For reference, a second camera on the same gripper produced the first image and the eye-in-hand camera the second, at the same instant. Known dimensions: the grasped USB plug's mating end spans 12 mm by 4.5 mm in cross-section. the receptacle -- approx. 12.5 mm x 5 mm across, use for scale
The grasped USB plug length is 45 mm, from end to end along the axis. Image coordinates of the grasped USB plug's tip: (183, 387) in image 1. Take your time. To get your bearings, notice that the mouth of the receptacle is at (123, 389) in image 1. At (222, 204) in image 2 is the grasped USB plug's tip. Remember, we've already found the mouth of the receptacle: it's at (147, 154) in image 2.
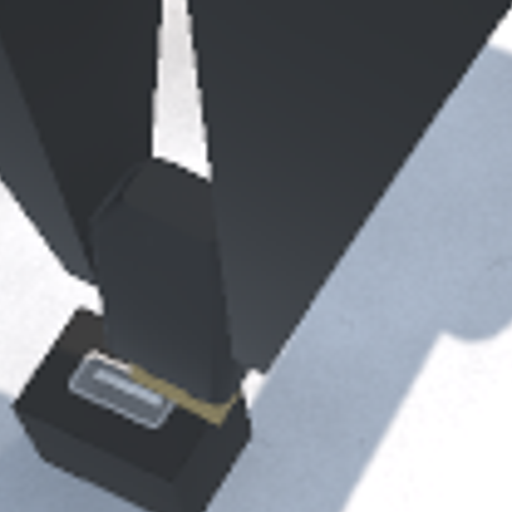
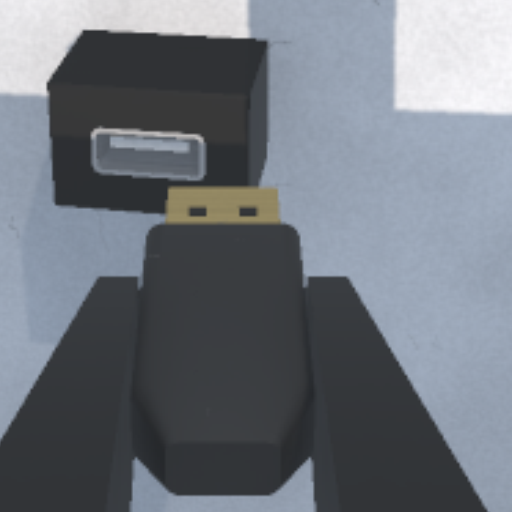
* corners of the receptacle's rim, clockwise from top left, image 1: (92, 355), (176, 393), (155, 425), (71, 386)
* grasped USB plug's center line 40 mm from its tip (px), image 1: (182, 226)
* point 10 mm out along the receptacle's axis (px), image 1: (108, 353)
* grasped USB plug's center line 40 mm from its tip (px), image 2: (222, 430)
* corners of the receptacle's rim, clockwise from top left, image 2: (95, 131), (199, 139), (200, 176), (97, 168)
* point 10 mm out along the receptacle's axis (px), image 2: (129, 193)
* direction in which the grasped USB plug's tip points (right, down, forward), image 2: [0.00, -0.37, 0.93]
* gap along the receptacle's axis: 10.5 mm
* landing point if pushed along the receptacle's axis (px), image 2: (236, 161)
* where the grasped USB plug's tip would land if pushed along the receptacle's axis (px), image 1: (195, 424)
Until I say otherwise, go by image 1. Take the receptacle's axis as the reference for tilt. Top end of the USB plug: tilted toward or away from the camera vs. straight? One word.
toward
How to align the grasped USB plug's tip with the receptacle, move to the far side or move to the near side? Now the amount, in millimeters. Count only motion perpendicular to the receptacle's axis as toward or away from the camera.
far side, 8.0 mm
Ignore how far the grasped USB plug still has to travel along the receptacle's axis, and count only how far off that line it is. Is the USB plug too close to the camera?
Yes.
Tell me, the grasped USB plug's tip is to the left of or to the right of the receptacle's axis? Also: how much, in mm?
right, 6.9 mm
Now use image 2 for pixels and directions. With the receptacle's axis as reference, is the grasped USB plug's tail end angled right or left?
right
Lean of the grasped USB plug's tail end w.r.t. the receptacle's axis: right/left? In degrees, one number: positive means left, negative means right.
-8.5
